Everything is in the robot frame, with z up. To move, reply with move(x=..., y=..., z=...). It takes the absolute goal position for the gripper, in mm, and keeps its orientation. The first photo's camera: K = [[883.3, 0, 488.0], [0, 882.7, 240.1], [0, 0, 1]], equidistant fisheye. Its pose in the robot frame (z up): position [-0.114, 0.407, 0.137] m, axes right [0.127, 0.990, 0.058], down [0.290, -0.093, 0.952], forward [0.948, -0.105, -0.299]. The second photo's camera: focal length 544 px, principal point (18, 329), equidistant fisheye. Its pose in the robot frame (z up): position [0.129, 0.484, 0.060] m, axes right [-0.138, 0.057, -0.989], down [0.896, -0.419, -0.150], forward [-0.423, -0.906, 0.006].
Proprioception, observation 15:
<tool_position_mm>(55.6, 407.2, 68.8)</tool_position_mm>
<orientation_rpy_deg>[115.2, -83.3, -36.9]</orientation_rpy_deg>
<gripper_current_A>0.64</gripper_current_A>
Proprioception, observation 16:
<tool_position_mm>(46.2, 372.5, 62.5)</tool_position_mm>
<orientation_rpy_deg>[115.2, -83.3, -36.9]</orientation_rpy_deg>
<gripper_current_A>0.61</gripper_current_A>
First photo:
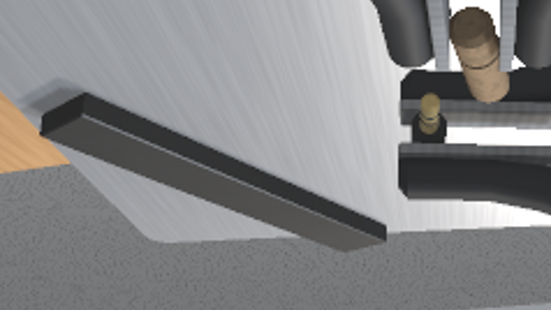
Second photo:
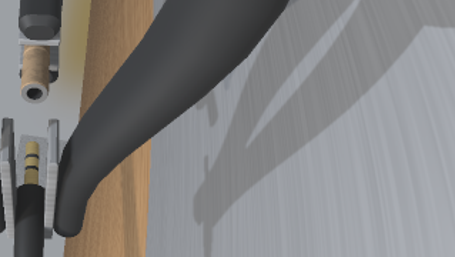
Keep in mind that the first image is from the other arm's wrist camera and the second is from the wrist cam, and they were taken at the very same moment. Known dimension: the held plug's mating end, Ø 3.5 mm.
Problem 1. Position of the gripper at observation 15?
(55.6, 407.2, 68.8)
